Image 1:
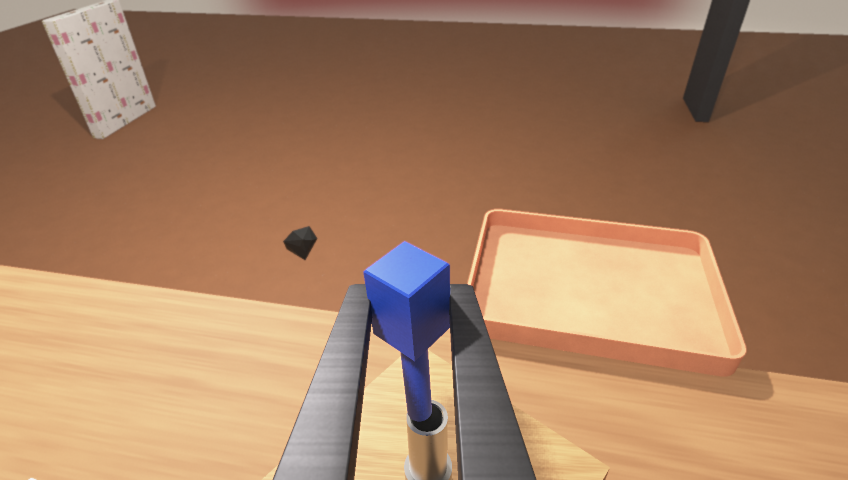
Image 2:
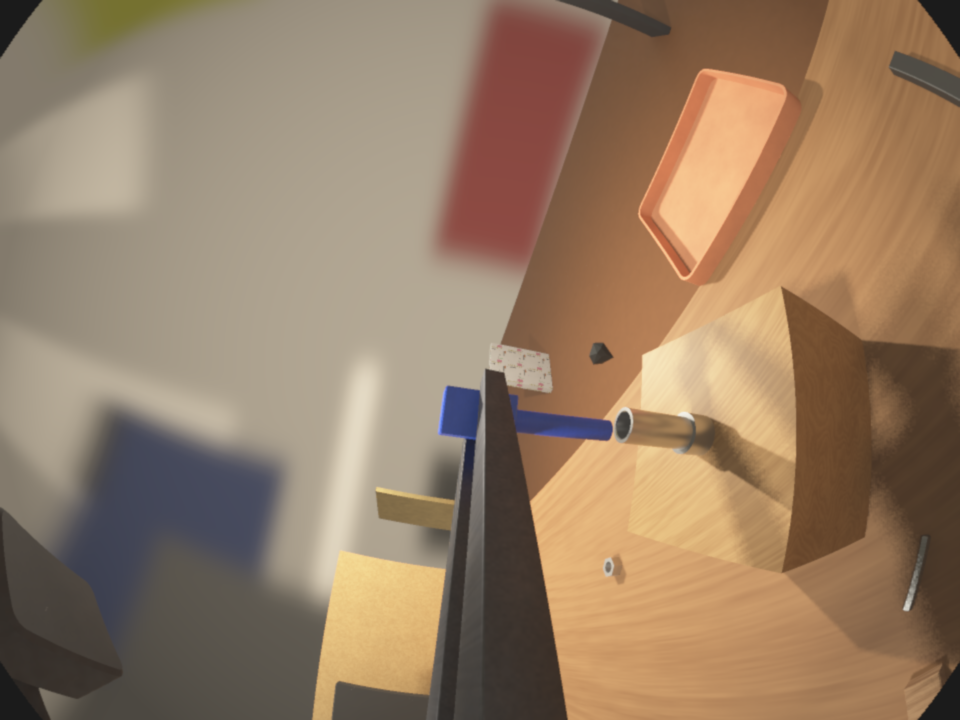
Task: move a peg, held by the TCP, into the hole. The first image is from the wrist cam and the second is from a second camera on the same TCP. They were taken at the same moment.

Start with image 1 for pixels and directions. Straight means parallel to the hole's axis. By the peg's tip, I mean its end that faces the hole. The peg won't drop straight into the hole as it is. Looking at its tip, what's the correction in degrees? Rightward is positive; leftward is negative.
-2°
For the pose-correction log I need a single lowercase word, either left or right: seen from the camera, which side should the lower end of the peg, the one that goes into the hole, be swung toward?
left
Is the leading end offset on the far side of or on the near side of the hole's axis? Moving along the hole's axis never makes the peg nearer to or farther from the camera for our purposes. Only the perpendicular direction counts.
Near side
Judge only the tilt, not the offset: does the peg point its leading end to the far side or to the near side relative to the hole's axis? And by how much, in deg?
1 deg to the far side
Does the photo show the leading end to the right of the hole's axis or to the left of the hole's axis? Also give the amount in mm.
2 mm left
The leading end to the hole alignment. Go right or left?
Right
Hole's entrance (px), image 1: [427, 416]
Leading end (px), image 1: [419, 410]
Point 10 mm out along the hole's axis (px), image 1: [426, 398]
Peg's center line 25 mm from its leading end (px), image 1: [415, 361]
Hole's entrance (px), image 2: [622, 425]
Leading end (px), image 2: [607, 430]
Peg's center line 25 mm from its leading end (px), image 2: [547, 424]
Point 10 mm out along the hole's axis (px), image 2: [600, 422]
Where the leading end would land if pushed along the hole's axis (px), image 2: [621, 432]
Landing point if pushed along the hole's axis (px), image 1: [420, 421]
